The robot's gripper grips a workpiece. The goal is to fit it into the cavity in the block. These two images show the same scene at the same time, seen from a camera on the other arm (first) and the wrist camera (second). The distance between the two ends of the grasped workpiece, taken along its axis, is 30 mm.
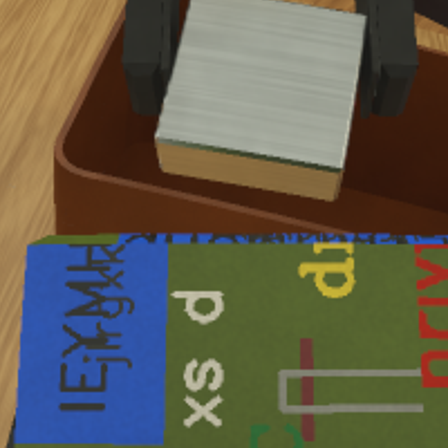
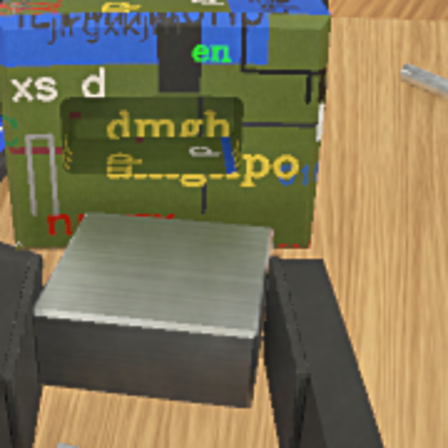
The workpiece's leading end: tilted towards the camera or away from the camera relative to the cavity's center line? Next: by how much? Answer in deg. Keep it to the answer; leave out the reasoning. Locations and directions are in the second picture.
away, 3°
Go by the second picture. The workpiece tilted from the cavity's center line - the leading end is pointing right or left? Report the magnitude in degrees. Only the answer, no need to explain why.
right, 11°
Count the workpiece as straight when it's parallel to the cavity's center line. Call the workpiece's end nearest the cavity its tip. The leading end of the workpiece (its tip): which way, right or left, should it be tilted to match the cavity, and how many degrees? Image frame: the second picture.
Left, 11°
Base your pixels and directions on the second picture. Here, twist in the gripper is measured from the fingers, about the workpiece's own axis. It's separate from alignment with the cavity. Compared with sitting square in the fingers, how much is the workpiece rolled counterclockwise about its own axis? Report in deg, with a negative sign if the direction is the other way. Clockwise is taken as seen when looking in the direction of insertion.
0
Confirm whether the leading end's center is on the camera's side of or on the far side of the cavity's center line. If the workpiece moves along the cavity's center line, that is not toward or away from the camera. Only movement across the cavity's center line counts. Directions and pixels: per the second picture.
far side
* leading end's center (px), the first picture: (247, 172)
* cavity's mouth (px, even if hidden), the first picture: (276, 288)
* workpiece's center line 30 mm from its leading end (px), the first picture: (279, 19)
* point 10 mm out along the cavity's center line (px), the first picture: (276, 224)
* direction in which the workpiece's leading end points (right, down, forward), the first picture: [-0.19, 0.96, -0.22]
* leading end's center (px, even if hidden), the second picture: (178, 253)
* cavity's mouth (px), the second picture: (151, 135)
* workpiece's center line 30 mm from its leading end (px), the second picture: (141, 361)
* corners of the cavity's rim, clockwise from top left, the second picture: (59, 97), (244, 96), (240, 173), (63, 174)
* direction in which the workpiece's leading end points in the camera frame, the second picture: [0.19, -0.54, 0.82]
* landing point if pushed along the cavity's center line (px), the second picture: (174, 186)
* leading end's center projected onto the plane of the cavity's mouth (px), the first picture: (247, 310)
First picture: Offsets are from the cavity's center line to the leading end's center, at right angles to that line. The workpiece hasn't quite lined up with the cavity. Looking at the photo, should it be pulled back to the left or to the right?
It should be pulled back to the right.
